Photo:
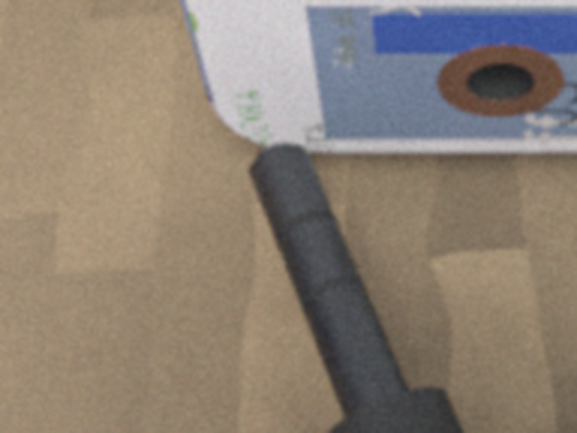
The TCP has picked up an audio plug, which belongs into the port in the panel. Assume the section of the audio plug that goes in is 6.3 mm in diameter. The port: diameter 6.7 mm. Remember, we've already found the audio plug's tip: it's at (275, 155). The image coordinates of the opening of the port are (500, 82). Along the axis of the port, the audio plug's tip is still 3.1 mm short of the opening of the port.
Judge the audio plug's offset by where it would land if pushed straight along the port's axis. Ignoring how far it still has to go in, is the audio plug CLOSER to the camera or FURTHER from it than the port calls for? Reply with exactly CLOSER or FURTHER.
FURTHER
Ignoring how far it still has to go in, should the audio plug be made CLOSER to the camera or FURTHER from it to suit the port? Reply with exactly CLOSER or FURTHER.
CLOSER
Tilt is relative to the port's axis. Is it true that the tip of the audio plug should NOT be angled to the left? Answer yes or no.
yes
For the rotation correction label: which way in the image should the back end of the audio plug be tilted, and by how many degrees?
Left, 23°
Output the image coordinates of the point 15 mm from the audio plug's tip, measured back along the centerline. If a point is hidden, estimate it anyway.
(326, 280)
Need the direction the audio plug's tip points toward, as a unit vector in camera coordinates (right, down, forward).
[-0.39, -0.78, 0.48]
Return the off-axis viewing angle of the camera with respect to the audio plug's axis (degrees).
59
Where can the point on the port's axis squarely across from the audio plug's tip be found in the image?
(501, 109)
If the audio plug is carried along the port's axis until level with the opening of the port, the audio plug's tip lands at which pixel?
(277, 129)
